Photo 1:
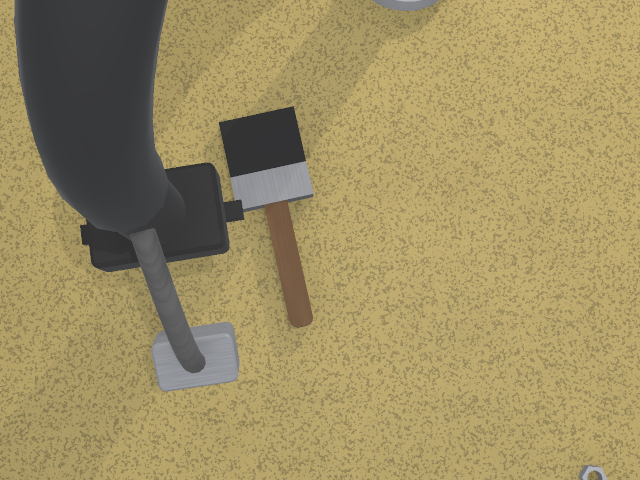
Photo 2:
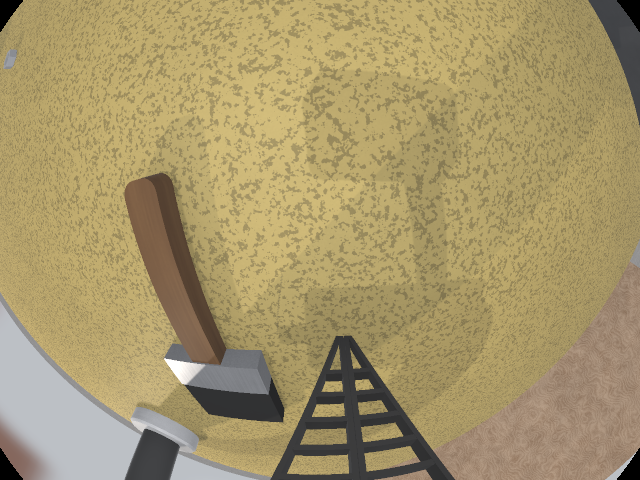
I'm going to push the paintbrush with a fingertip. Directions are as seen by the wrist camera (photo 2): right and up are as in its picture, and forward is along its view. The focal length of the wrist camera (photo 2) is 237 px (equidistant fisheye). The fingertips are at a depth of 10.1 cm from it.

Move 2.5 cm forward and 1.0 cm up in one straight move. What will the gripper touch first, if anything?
The table

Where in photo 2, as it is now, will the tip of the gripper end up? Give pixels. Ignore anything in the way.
[339, 303]
